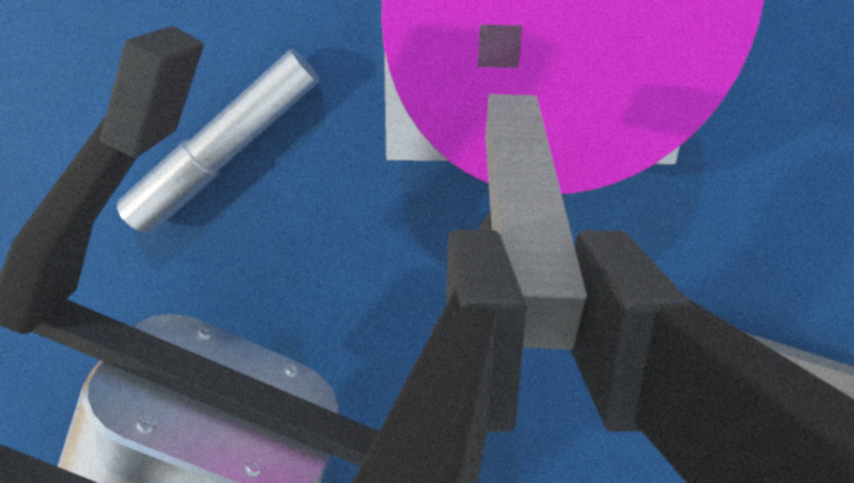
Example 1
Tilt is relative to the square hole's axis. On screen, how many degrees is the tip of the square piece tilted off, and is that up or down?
9.2°, up
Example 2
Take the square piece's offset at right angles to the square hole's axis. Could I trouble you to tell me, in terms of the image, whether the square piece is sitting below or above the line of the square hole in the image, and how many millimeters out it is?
Below, 13.9 mm
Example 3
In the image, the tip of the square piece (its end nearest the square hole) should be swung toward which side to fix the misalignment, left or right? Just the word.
left
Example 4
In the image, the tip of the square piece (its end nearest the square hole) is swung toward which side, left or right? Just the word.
right
